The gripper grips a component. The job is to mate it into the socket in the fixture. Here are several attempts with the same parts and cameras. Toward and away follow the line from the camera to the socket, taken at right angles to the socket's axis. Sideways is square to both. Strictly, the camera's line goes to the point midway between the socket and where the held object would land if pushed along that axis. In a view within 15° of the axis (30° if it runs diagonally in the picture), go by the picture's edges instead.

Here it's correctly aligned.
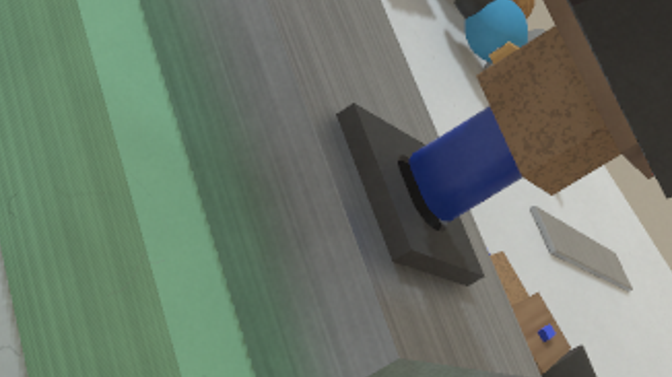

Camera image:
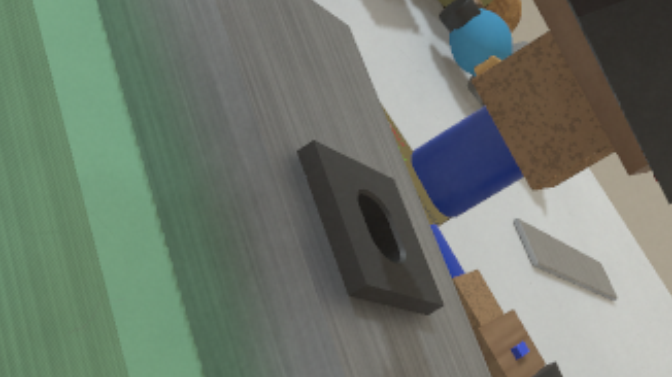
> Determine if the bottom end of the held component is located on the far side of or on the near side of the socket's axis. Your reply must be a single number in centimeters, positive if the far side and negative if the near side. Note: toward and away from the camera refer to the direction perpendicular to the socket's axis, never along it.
0.11
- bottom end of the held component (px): (433, 184)

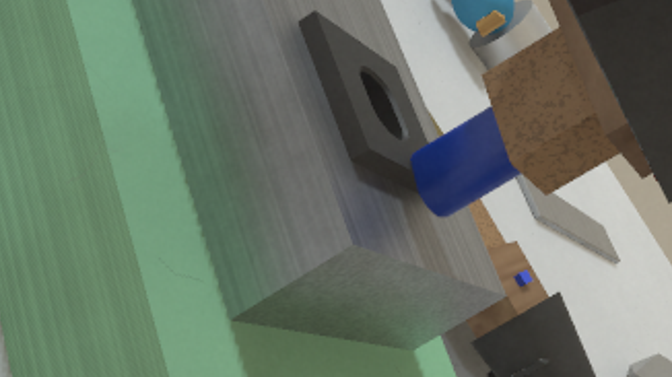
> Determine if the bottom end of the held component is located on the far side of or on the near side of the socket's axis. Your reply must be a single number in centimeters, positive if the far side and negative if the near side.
-0.61
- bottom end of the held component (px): (428, 186)

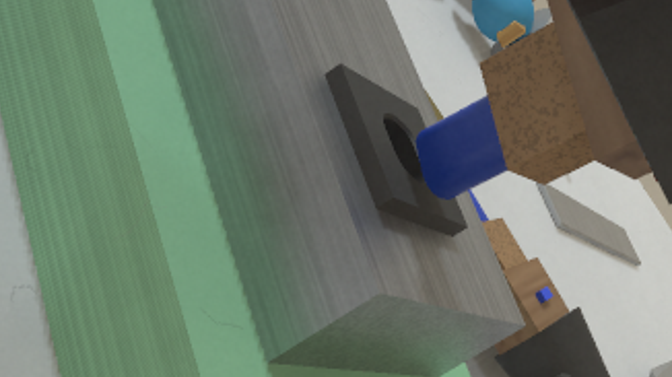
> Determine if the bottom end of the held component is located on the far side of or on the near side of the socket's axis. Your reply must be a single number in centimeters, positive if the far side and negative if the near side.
-0.32
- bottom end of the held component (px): (434, 166)

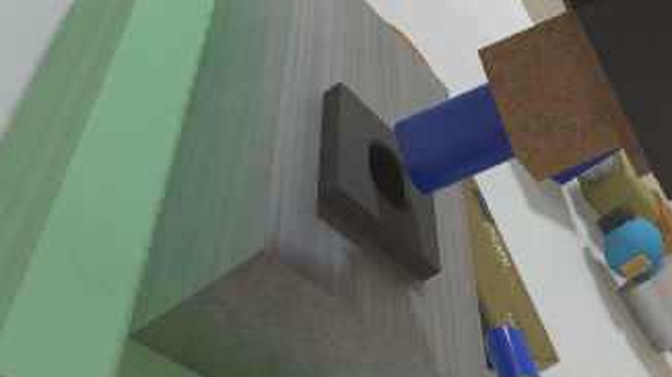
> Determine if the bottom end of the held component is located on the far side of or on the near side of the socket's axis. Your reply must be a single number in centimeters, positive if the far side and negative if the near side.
0.15
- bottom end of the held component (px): (410, 159)

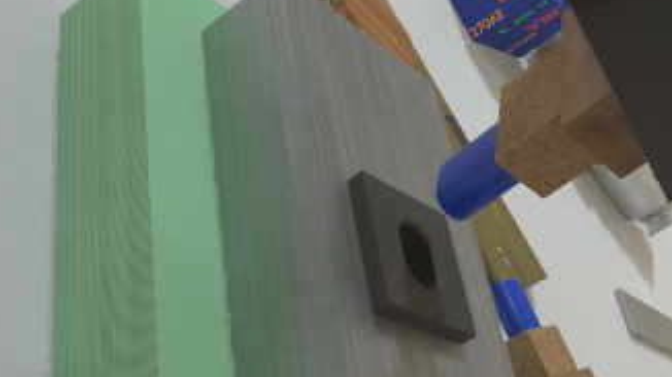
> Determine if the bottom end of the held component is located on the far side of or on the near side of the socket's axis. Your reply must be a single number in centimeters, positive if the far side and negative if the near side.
0.36
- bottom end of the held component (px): (453, 192)

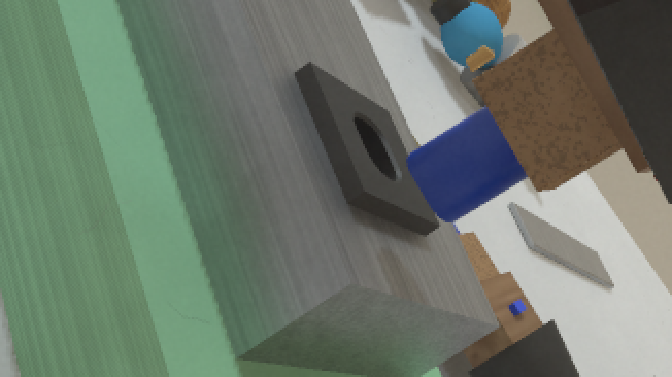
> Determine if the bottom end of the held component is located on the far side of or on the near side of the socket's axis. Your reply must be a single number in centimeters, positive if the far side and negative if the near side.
-1.12
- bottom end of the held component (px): (429, 189)

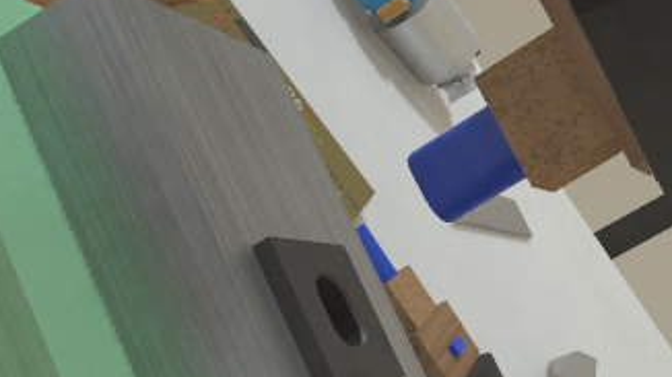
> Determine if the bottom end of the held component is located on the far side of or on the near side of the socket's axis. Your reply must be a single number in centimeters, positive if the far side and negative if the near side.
-0.19
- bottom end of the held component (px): (429, 189)
